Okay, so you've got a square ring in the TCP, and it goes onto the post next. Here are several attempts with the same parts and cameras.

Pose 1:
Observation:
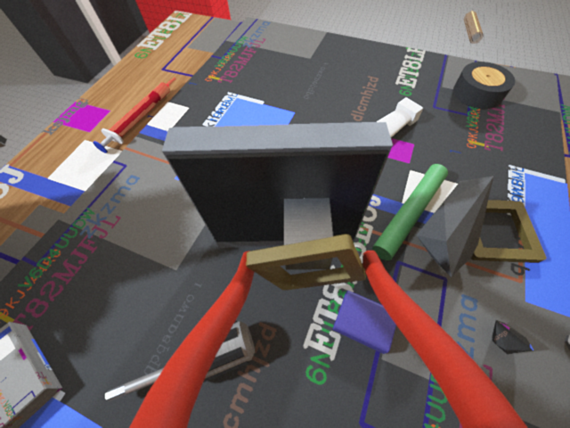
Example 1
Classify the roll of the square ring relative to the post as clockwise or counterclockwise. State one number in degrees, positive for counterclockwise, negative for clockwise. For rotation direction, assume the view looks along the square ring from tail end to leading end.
19
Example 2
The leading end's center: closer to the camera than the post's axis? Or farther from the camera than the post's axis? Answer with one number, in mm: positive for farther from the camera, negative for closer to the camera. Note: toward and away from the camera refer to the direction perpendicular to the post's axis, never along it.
-3.4
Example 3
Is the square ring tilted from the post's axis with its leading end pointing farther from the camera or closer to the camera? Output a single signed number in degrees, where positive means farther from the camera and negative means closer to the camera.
-1
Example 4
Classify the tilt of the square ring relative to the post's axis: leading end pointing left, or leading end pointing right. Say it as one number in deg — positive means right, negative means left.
-1
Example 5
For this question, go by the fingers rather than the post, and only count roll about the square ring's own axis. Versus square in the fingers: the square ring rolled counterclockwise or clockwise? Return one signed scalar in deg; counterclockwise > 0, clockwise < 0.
19
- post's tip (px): (308, 261)

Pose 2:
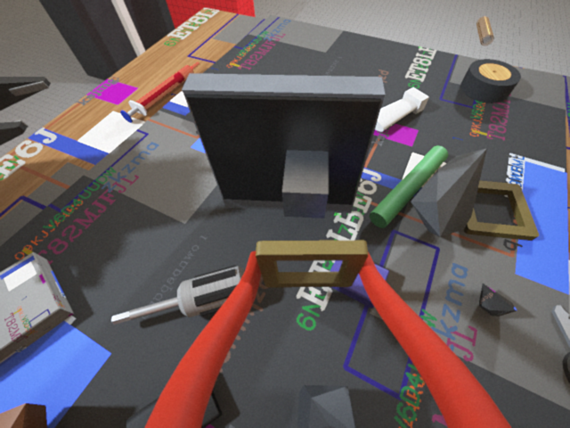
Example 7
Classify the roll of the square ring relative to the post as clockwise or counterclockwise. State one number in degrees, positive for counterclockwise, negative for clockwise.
0
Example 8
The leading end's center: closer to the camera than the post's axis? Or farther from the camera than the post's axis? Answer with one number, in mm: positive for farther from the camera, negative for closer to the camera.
1.5
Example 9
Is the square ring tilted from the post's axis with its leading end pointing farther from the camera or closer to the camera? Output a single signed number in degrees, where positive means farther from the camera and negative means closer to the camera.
-2
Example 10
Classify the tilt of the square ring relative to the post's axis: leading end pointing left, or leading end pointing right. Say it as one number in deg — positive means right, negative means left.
-4
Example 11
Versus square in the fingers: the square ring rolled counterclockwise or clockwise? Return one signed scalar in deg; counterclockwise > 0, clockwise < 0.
0
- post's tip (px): (304, 205)

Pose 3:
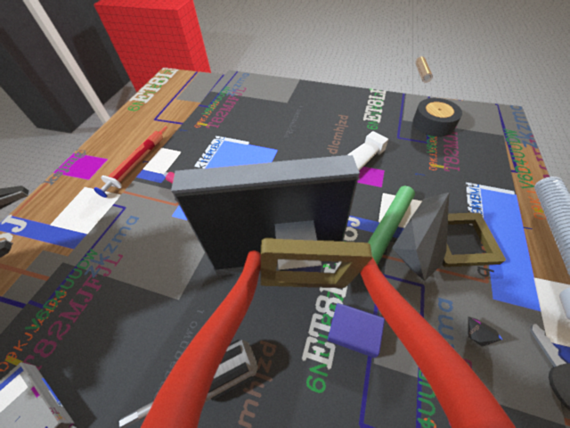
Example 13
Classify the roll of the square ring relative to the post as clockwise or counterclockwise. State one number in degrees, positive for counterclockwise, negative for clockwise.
-7
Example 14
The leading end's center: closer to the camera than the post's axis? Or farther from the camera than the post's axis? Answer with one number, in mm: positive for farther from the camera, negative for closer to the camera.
-27.8
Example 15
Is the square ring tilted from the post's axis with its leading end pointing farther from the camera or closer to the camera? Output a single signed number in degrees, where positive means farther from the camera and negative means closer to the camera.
-6
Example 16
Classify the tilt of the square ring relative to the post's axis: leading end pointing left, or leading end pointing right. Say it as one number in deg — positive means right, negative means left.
6
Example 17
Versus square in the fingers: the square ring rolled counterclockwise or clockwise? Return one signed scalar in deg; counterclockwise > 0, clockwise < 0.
-7
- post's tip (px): (300, 276)

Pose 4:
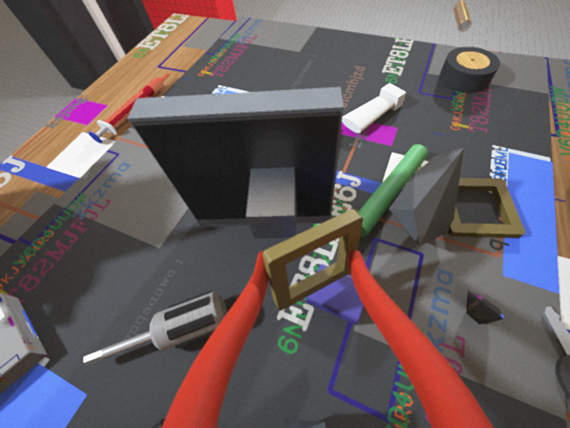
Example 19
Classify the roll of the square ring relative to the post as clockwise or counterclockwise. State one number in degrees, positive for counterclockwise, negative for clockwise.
-2
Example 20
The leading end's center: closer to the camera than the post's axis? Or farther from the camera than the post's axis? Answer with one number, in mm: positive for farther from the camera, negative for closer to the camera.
1.2
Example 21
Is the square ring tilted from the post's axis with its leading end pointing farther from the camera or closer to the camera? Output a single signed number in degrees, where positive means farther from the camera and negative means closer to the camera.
12
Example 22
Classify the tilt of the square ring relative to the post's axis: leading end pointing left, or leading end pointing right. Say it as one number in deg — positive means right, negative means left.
-28
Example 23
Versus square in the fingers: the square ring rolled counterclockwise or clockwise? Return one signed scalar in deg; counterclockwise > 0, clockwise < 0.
3
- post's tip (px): (272, 227)
